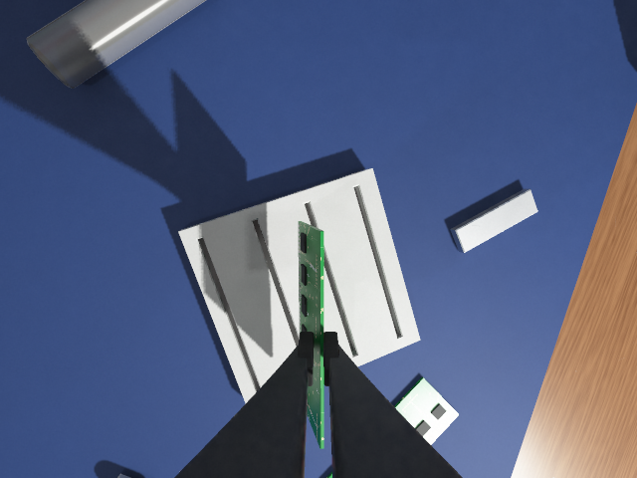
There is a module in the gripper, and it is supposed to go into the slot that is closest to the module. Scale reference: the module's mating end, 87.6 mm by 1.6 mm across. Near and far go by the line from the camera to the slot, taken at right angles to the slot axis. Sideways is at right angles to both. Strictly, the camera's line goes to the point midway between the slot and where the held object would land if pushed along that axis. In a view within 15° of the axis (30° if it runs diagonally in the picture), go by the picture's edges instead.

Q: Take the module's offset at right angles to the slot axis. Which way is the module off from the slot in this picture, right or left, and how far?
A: Right, 5 mm

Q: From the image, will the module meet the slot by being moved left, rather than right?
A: Yes

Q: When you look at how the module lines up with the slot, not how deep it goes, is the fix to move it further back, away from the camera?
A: No

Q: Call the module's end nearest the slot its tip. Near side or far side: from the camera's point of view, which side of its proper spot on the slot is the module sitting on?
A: Far side

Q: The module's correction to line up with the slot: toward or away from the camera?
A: Toward

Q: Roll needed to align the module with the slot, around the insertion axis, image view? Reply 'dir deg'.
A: ccw 17

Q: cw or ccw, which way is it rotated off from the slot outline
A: cw

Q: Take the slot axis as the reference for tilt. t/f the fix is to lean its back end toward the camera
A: true

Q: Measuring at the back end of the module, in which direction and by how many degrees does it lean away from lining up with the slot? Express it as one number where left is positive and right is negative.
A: -2°
